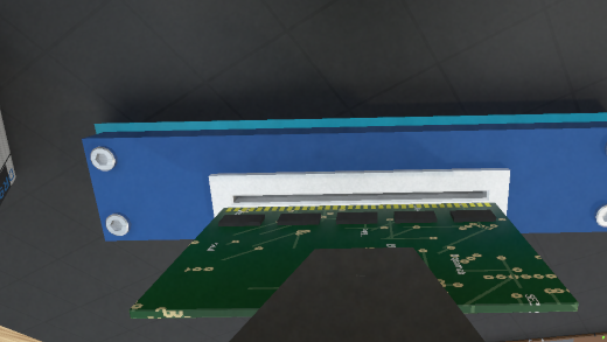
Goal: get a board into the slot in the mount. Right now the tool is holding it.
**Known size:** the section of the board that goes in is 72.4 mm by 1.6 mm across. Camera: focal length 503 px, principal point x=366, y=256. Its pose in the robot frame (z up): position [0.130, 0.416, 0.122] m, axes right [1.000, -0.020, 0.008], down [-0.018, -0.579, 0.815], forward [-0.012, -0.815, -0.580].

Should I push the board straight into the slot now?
Yes. It's lined up and straight, so guide it straight in.

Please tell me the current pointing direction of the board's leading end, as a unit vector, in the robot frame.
[0.00, -0.54, -0.84]

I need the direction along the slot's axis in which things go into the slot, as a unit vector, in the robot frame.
[0.00, -0.54, -0.84]
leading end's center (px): x=359, y=207
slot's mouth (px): x=359, y=197
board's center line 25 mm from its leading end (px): x=357, y=240
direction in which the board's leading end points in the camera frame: [0.00, -0.38, 0.93]
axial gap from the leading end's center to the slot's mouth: 10.1 mm
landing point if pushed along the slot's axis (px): x=359, y=197
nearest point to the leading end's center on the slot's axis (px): x=359, y=207
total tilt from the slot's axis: 0 deg
